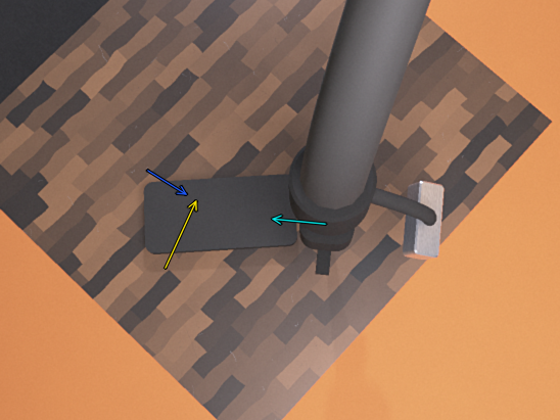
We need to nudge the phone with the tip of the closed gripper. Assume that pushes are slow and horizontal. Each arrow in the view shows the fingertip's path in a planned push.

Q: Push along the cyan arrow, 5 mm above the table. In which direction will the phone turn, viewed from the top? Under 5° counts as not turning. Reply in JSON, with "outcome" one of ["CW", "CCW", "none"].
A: {"outcome": "none"}
